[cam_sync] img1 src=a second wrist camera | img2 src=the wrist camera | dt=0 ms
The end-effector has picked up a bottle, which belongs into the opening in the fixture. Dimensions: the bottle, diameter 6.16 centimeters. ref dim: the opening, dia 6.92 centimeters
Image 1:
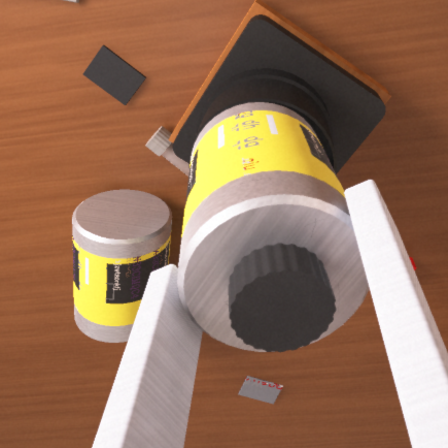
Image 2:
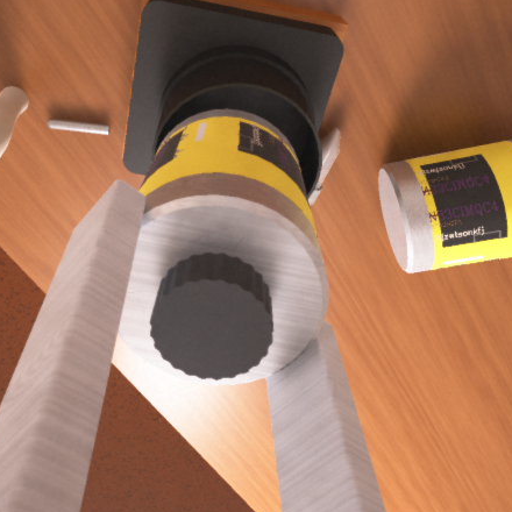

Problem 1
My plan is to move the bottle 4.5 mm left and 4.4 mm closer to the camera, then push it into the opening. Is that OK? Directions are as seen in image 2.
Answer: Not yet. That move goes the wrong way. Tilt the bottle's back end 7 deg farther from the camera, pivoting on its leading end. Shift the bottle 4.5 mm right and 4.4 mm closer to the camera. Then slide it straight in.
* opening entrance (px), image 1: (262, 169)
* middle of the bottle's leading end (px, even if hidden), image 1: (256, 162)
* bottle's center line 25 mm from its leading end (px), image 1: (261, 189)
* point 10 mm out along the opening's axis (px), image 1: (261, 178)
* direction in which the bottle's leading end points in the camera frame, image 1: [-0.11, -0.42, 0.90]
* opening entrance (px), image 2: (236, 164)
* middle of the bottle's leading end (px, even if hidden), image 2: (225, 179)
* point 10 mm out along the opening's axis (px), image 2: (236, 176)
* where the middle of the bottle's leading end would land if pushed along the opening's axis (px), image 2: (225, 173)
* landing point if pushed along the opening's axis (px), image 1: (257, 158)
